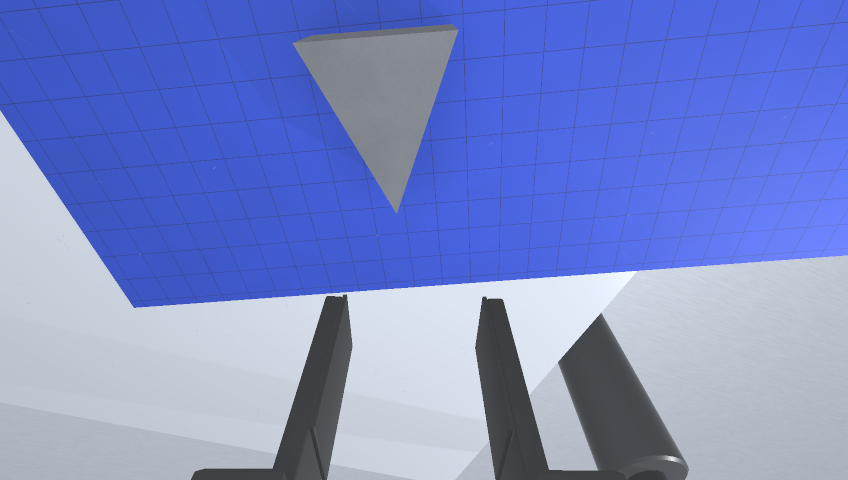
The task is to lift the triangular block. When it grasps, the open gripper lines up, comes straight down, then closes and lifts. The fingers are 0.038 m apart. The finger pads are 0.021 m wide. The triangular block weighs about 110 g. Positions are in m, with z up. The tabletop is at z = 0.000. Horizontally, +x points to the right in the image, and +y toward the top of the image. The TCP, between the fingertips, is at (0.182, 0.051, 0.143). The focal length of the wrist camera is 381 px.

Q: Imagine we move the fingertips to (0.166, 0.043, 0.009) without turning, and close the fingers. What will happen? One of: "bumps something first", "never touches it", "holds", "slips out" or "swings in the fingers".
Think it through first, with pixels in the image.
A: Open fingertips: (358, 169) and (421, 171)
Their height above the table: 0.009 m
Way in: clear.
The fingers overlap it by 0.028 m from their tips.
Width at the pads: 0.019 m
Once gripped, the pads press on it about 20° from head-on.
Weight: about 110 g
Center of mass: (386, 97), 0.044 m horizontally from the middle of where it's gripped
The pads can hold that.
Answer: holds

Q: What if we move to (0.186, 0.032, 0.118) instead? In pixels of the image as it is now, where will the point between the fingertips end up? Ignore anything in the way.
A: (425, 309)

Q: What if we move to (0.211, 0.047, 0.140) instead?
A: (508, 324)
